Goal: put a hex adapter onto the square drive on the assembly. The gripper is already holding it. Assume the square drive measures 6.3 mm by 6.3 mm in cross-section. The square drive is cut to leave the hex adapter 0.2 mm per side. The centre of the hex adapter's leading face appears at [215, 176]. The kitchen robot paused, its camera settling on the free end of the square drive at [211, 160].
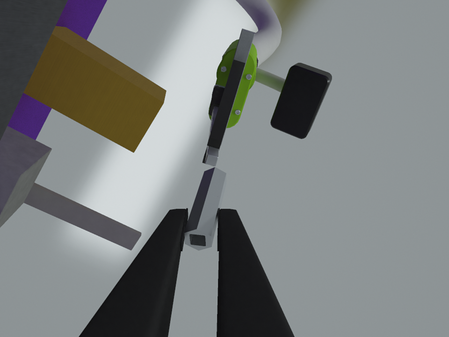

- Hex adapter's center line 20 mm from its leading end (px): [208, 202]
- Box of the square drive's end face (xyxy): [205, 155, 217, 166]
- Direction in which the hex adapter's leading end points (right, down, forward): [0.15, -0.59, 0.79]
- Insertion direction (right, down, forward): [0.02, -0.52, 0.86]
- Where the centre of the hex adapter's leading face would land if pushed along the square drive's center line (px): [216, 163]
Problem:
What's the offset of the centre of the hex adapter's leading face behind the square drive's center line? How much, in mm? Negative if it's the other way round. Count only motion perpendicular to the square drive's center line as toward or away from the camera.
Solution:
2
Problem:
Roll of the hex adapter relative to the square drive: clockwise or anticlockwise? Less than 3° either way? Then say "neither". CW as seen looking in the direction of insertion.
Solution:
Anticlockwise
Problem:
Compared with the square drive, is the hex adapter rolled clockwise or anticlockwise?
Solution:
Anticlockwise
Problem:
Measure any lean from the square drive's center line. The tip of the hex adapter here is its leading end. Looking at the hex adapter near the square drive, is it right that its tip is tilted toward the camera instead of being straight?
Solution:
Yes
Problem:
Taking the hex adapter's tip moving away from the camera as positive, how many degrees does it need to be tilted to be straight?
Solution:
6.3°
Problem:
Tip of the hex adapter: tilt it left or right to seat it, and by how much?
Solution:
Left by 6.8°
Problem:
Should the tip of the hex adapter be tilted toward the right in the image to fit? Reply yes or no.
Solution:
no
